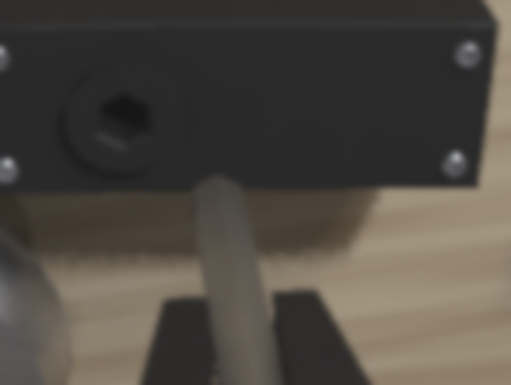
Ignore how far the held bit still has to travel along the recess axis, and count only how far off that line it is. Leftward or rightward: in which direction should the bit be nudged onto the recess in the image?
Leftward
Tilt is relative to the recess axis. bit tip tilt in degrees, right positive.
-2
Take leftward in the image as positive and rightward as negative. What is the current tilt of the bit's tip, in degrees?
2°
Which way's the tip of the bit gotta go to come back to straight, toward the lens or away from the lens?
Toward
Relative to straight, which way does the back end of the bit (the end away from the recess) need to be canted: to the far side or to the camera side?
Far side
